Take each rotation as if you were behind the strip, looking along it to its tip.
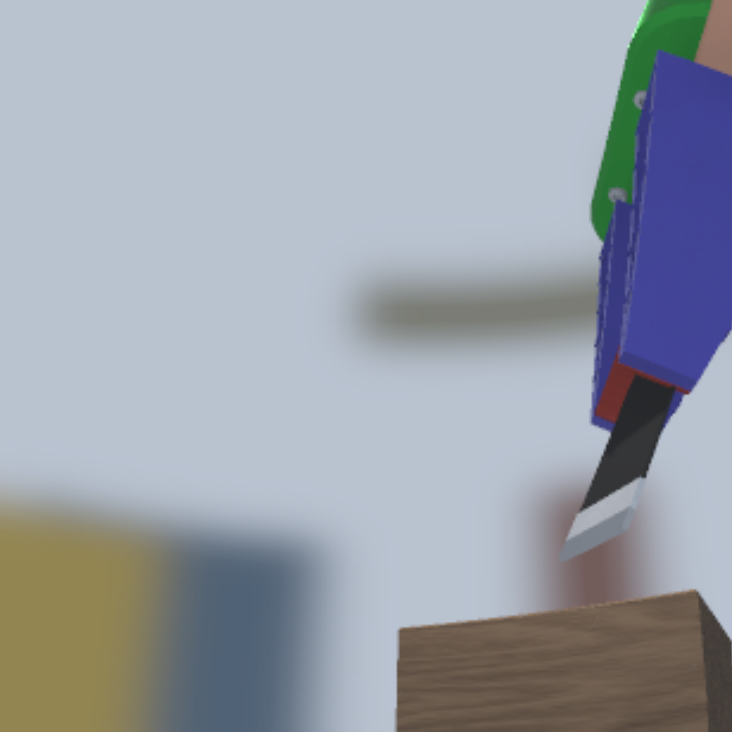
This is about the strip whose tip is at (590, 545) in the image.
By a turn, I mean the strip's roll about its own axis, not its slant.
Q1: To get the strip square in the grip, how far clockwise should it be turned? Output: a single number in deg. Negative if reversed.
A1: 17
